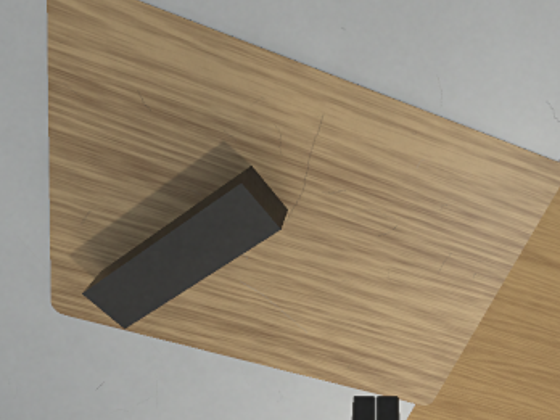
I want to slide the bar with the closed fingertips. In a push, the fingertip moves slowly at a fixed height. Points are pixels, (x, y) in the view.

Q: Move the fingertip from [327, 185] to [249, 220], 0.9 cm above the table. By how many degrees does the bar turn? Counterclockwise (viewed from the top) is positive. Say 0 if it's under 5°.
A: 0
